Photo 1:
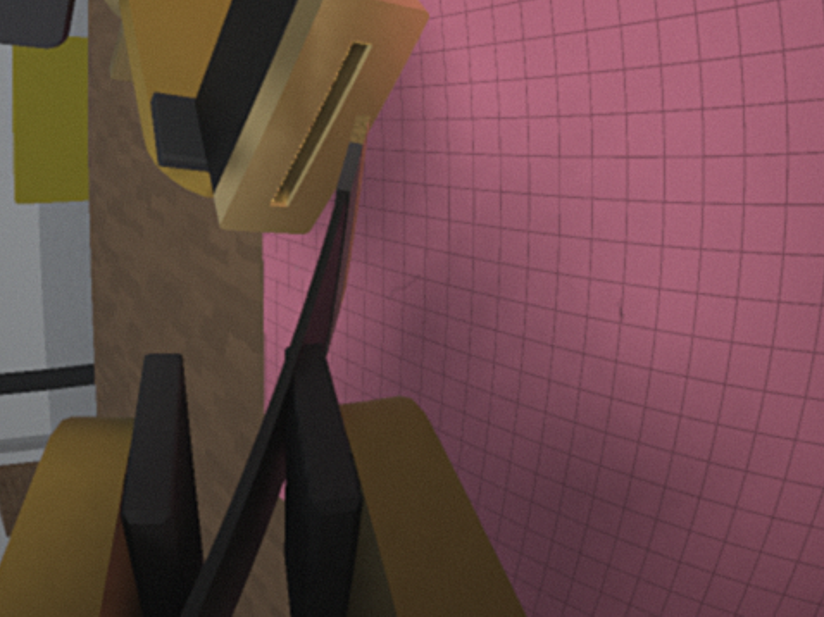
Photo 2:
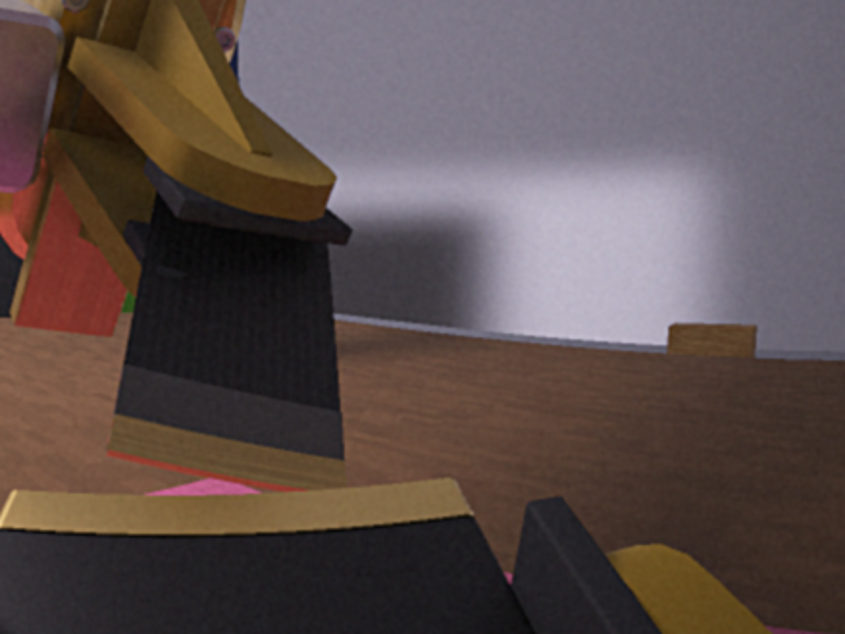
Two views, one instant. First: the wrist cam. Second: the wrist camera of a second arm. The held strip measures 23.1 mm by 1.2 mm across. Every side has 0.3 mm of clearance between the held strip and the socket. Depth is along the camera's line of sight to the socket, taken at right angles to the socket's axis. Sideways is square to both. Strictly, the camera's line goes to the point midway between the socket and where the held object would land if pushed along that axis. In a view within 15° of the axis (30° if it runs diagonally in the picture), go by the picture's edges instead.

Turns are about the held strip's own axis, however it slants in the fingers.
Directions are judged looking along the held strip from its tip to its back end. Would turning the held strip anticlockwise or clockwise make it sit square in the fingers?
Clockwise

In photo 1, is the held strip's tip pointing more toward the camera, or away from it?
Away

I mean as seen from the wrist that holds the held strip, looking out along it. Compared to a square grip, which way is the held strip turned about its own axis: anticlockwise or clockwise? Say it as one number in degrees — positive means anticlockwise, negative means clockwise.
-2

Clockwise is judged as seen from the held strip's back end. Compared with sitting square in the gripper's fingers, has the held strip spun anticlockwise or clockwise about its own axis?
Clockwise

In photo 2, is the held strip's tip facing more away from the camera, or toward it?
Toward
